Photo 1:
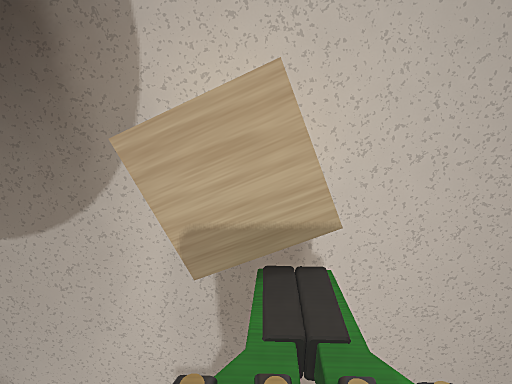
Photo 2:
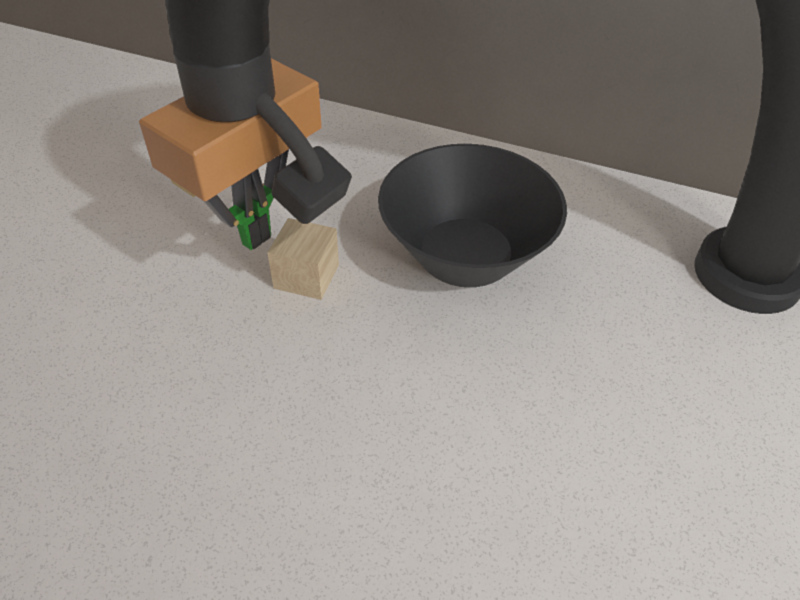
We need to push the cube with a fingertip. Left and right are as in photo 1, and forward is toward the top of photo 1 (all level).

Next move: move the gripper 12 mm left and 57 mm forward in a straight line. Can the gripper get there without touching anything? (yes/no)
no
